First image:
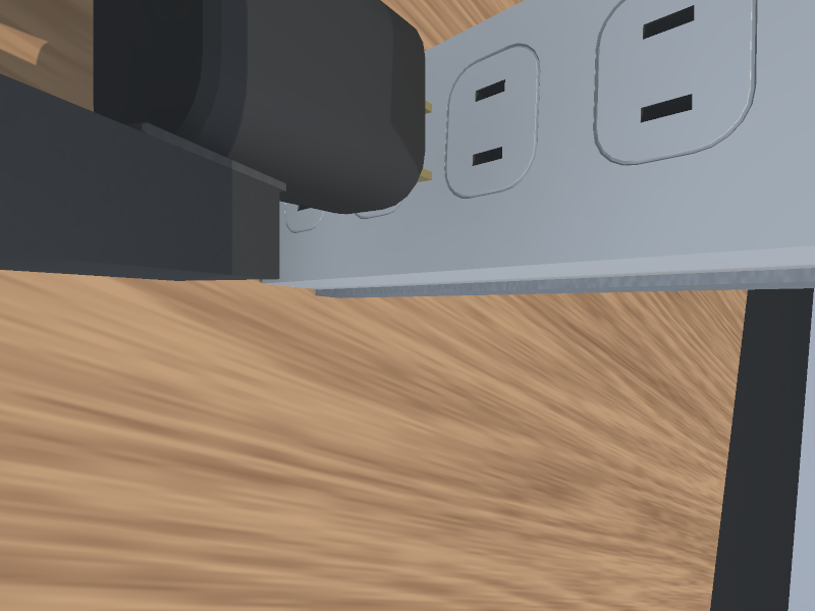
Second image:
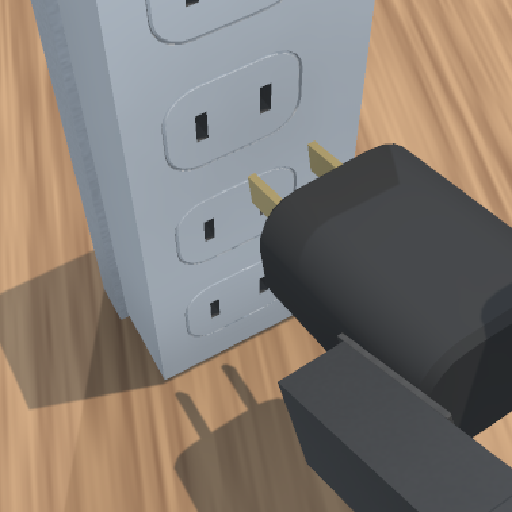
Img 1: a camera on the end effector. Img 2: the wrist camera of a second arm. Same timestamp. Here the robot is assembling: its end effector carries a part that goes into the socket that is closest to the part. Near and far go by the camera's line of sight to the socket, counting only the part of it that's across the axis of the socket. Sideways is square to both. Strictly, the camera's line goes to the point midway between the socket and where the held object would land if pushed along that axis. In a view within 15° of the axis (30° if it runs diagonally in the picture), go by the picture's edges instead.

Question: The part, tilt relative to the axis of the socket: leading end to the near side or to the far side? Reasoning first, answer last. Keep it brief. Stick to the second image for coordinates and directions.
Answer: If it were straight, the part would be seen about 60° from end-on
It's seen about 50° from end-on
Its tail end leans 60 - 50 = 10° to the near side, so its leading end points to the far side
=> far side
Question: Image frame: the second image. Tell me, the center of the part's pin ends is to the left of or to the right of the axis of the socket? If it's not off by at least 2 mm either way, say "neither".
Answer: neither
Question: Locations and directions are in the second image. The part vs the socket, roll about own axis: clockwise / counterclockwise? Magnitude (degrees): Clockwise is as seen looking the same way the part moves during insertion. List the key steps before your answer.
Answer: Across its leading end, its midline runs from x=248, y=188 to x=314, y=152
Matched to the socket, that would run from x=248, y=188 to x=314, y=152
So it's rolled about 0°
=> 0°
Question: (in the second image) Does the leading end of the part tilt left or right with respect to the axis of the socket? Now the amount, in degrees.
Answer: left, 8°
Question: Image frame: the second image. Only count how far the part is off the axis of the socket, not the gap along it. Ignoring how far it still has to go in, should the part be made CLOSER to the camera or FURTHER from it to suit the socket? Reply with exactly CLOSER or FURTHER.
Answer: CLOSER
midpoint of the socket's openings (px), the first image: x=488, y=123
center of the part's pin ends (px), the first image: x=418, y=145
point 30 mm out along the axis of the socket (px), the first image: x=364, y=62
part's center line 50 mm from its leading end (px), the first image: x=174, y=30
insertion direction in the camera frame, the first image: [0.73, 0.07, 0.68]
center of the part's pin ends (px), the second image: x=282, y=170
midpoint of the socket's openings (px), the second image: x=233, y=112
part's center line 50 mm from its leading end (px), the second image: x=487, y=355
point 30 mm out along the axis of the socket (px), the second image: x=329, y=239
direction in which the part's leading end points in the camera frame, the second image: [-0.48, -0.50, 0.72]
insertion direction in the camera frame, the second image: [-0.45, -0.68, 0.58]
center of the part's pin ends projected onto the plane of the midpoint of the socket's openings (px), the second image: x=256, y=136
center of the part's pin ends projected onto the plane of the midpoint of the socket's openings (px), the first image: x=450, y=157
